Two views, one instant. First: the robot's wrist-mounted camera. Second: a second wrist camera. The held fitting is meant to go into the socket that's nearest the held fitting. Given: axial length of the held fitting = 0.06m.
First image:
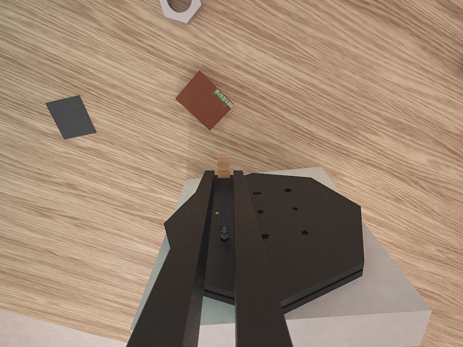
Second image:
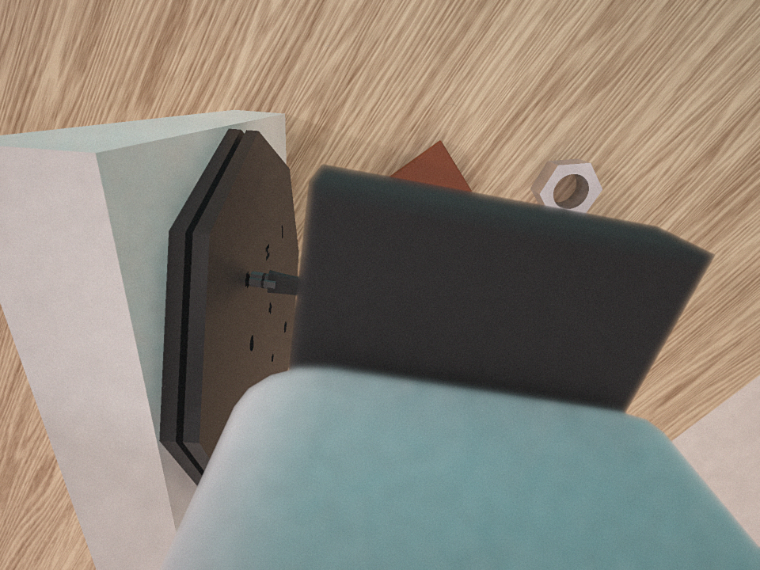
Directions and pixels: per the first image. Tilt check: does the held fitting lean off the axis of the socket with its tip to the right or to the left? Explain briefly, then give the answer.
Tip at x=224, y=237
50 mm back along its center line: x=223, y=172
If it were straight, that would be at x=214, y=172
The difference has a component of 8.9 px to the right
At about 1.63 px/mm, that's 8.9 / 1.63 = 5.5 mm
Its tail end leans asin(5.5 / 50) = 6° that way, so its tip points to the left
Answer: Left

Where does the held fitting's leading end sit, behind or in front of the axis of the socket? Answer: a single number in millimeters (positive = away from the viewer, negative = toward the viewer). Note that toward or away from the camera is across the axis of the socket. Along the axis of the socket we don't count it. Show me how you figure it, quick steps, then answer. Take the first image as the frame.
The first image: tip at x=224, y=237, socket at x=224, y=239
The second image: tip at x=251, y=278, socket at x=247, y=279
Let g be the gap along the axis, d the offset away from the first image's camera, and s the offset to the right in the first image
s ≈ 0.2 mm
In the first image it looks 1.5 mm out along the axis: 0.77 g + 0.64 d = 1.5
In the second image it looks 1.1 mm out along the axis: 0.96 g + 0.24 d + 0.15 s = 1.1
Solving: g = 0.8 mm, d = 1.4 mm
Answer: 1.4
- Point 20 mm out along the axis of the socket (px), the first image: x=221, y=215
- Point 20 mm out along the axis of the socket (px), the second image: x=302, y=283
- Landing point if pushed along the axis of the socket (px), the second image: x=248, y=278
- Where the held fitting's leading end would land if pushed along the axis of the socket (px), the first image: x=224, y=237
